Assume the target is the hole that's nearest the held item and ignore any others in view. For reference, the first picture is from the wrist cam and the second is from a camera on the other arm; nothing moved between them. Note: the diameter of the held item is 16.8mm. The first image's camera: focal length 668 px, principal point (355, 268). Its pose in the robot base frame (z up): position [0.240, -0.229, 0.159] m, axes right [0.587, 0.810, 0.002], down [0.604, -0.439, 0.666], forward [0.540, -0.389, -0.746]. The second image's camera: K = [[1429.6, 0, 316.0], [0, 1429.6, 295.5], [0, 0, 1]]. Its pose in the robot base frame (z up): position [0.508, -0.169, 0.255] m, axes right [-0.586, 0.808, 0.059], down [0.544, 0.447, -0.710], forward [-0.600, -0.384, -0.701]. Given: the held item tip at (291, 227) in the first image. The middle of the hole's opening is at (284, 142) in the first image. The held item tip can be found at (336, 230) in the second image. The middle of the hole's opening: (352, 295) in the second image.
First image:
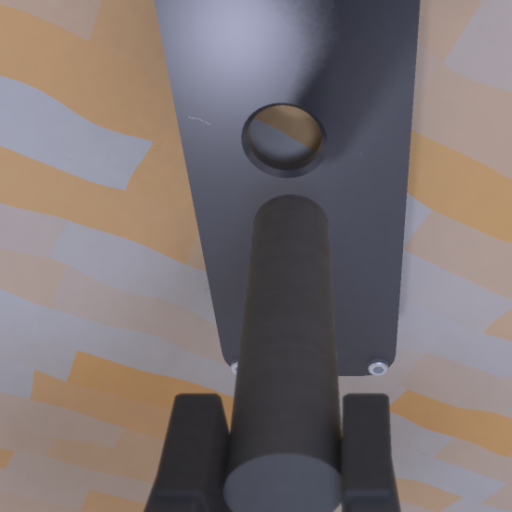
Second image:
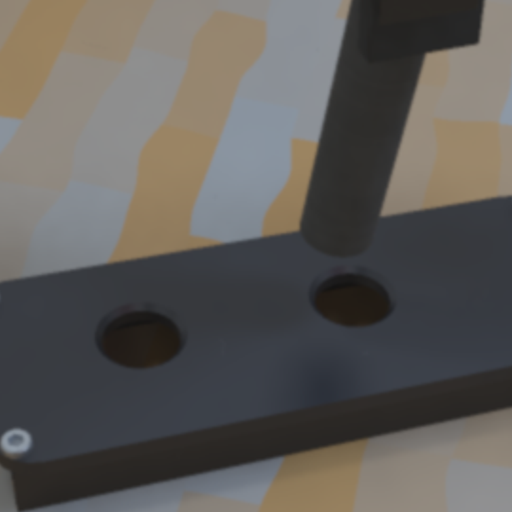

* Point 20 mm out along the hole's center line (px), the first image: (277, 189)
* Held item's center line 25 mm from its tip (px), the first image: (289, 297)
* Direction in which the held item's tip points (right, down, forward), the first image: [-0.06, -0.59, 0.81]
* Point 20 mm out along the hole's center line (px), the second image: (359, 233)
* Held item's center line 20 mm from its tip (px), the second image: (354, 163)
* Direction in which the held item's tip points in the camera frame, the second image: [-0.17, 0.68, 0.71]
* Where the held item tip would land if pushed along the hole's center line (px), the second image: (329, 309)
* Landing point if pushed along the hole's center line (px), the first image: (298, 165)
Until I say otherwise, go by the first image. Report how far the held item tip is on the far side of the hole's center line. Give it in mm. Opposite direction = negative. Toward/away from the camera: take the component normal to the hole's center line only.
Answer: +6.2
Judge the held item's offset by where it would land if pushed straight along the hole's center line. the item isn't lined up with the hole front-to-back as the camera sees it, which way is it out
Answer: back, away from the camera
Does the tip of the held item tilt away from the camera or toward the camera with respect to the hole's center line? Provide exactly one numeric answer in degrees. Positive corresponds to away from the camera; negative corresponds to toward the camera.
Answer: +6.3
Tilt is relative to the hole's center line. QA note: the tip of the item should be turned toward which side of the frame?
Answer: Right
